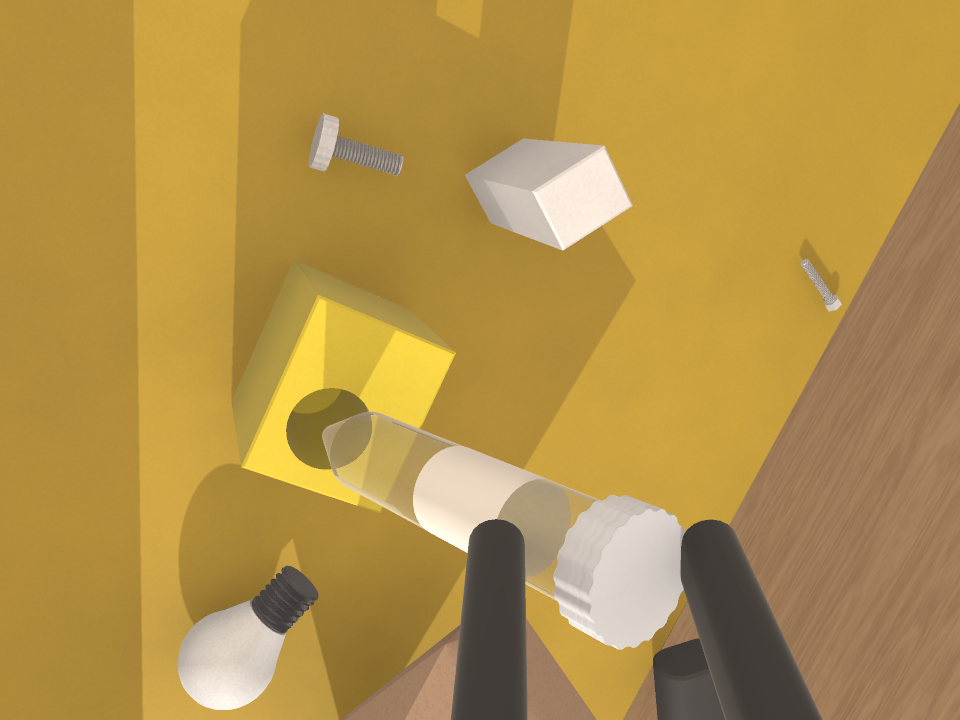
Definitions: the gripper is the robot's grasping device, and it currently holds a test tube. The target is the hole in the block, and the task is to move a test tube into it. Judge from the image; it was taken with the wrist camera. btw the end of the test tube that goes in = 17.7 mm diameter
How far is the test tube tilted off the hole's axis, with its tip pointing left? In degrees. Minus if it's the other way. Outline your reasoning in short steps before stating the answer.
Tip at [330, 434]
50 mm back along its center line: [457, 493]
If it were straight, that would be at [369, 524]
The difference has a component of 94.1 px right
At about 5.39 px/mm, that's 94.1 / 5.39 = 17.5 mm
Its rear end leans asin(17.5 / 50) = 20° that way, so its tip points left
So: 20
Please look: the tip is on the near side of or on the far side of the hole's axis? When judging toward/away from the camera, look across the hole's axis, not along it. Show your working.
Tip at [330, 434], hole at [329, 429]
Gap along the axis ≈ 0.9 mm
Pushed straight in, it lands at [329, 433]
Its miss has a component of 3.7 px to the far side
Scale that way ≈ 4.0 px/mm
Offset = 3.7 / 4.0 = 0.9 mm
So: far side
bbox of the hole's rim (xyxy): [286, 388, 372, 469]
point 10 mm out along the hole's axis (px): [336, 443]
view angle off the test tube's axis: 32°
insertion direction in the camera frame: [-0.29, -0.25, 0.92]
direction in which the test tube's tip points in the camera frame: [-0.61, -0.16, 0.77]
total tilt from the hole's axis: 21°
